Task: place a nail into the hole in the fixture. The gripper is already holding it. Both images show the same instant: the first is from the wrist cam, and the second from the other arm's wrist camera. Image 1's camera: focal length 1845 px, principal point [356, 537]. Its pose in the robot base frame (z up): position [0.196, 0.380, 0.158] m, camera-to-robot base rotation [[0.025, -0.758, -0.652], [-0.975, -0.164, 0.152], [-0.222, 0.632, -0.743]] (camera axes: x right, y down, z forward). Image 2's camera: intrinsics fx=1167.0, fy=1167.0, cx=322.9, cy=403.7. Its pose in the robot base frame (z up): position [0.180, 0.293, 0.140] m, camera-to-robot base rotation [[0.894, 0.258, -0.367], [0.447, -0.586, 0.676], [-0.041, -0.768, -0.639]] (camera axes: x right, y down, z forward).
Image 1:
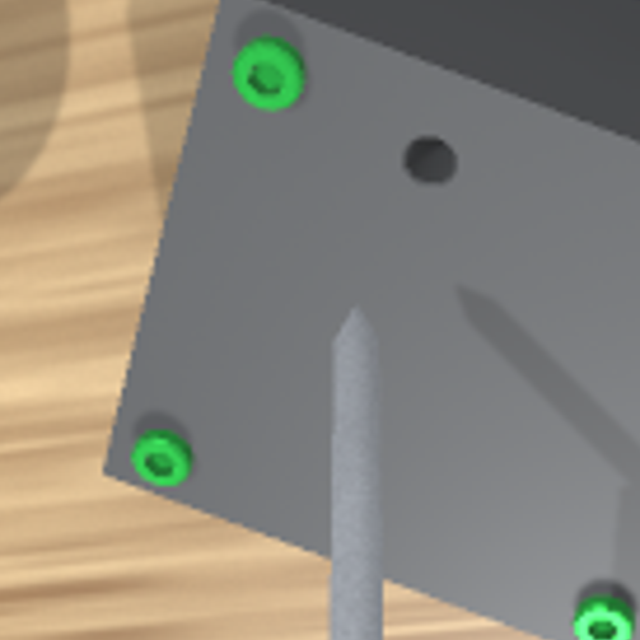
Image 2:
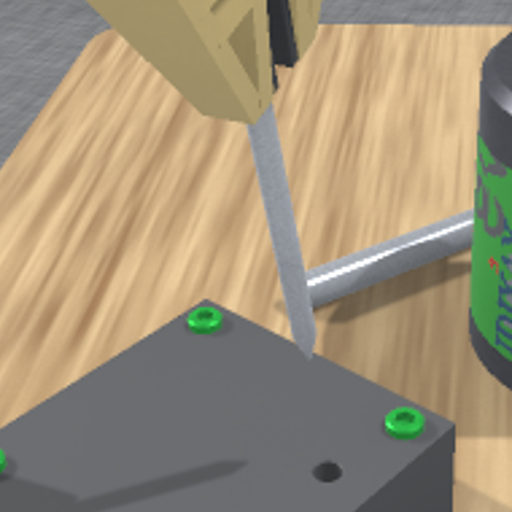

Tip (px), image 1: [356, 308]
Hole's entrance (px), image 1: [429, 161]
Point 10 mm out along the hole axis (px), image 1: [405, 223]
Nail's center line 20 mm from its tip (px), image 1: [356, 469]
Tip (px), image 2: [309, 358]
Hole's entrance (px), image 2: [327, 470]
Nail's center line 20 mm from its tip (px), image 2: [288, 254]
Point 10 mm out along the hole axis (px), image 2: [324, 418]
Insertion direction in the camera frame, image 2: [0.04, 0.77, 0.64]
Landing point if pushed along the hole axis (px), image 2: [315, 457]
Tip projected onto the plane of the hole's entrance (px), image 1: [405, 190]

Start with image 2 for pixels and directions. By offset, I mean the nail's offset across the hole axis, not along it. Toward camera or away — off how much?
3.1 mm away from the camera.

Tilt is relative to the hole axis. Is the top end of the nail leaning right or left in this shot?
Left.

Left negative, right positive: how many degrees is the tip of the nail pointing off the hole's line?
5°

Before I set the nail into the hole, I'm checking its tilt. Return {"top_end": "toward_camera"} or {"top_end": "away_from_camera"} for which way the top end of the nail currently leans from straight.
{"top_end": "toward_camera"}

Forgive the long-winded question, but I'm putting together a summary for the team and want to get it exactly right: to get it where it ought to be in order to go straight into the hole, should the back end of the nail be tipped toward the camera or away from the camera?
Away

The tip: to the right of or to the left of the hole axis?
Left

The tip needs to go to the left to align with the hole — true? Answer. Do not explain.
No

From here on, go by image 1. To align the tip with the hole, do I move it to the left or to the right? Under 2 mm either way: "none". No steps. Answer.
none
